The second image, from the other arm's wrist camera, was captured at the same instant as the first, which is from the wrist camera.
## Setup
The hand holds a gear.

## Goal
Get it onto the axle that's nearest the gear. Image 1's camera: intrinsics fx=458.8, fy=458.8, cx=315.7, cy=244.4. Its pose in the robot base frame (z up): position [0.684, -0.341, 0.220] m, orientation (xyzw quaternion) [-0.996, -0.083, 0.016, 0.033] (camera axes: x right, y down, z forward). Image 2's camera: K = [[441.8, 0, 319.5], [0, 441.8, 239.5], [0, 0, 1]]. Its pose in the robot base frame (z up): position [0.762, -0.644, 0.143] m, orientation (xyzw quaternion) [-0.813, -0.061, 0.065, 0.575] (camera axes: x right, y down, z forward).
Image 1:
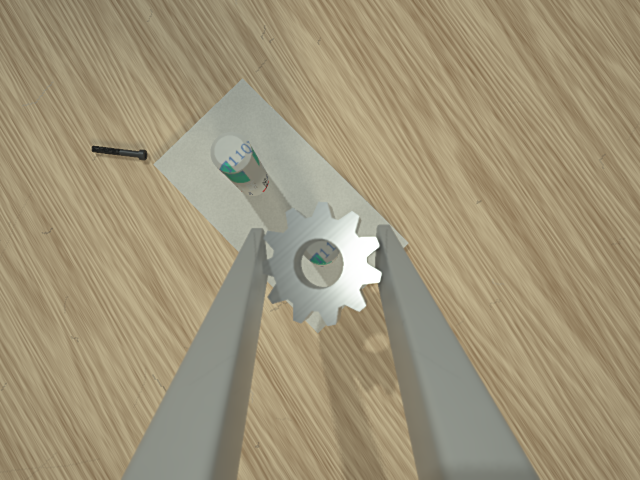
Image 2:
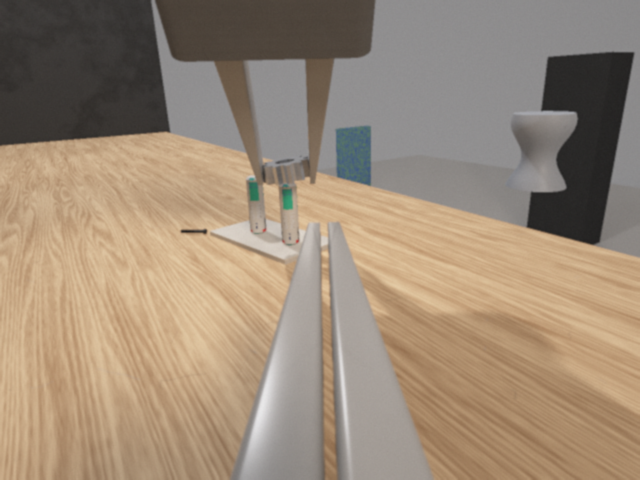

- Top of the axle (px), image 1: (320, 242)
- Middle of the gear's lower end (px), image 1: (324, 263)
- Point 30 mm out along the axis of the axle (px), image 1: (318, 233)
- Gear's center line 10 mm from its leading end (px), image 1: (319, 263)
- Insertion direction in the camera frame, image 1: [0.03, 0.07, 1.00]
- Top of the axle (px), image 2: (287, 182)
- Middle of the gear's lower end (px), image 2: (287, 178)
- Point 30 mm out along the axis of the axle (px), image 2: (284, 141)
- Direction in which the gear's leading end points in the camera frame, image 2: [0.16, 0.92, 0.35]
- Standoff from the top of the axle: 5 mm
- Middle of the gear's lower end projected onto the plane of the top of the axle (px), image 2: (288, 184)
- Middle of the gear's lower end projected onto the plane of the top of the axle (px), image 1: (324, 264)
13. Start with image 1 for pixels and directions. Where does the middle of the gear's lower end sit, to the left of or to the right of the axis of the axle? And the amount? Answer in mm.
1 mm right
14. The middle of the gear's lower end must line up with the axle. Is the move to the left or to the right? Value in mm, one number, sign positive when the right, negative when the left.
-1
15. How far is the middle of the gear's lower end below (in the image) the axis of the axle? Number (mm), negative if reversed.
7
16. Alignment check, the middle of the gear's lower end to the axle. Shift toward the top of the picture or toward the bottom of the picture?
Up
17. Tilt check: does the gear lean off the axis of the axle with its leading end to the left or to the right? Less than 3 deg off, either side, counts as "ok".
Right
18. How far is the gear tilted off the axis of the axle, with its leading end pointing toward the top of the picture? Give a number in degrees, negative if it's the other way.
2
